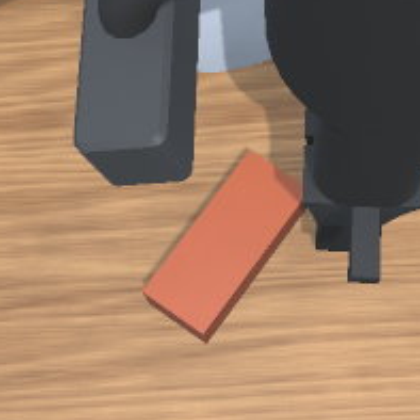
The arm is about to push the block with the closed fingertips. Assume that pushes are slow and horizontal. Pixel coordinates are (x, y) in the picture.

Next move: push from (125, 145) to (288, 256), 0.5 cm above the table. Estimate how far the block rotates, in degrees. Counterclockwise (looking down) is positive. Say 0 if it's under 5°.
-58
